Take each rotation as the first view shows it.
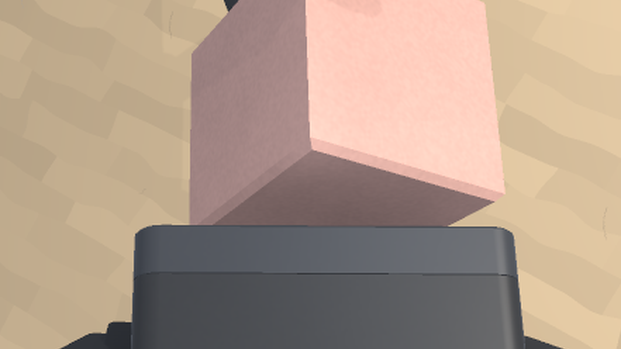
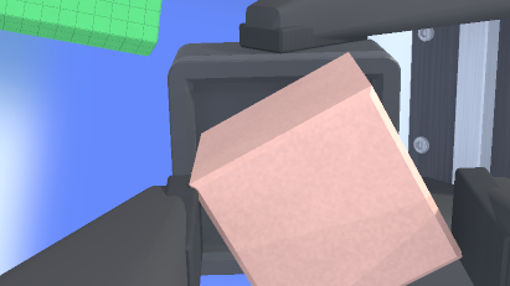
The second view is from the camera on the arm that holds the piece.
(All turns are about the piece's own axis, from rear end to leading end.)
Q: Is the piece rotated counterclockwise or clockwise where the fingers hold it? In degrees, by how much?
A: Clockwise, 28.4 degrees
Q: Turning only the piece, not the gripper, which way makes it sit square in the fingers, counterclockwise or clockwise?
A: Counterclockwise
